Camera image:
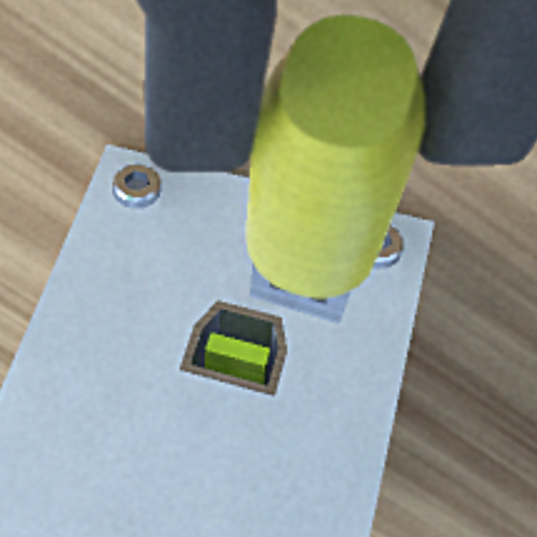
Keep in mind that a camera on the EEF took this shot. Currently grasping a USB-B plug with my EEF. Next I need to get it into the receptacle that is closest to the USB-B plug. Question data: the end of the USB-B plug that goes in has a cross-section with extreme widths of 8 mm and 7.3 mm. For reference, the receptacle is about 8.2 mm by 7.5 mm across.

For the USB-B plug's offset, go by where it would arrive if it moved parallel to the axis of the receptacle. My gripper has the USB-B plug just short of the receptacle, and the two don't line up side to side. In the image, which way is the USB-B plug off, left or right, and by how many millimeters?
Right, 5.4 mm
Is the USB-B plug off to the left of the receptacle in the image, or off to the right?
It's off to the right.
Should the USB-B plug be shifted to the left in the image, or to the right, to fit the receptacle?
It should be shifted to the left.
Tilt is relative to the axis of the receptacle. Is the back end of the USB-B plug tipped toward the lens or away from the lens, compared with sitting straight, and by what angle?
Toward the lens, 17°
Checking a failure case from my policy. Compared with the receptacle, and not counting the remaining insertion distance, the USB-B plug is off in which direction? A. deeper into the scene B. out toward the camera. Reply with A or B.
B
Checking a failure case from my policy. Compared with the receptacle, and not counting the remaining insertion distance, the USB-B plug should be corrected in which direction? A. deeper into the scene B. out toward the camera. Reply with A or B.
A
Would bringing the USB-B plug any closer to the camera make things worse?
Yes
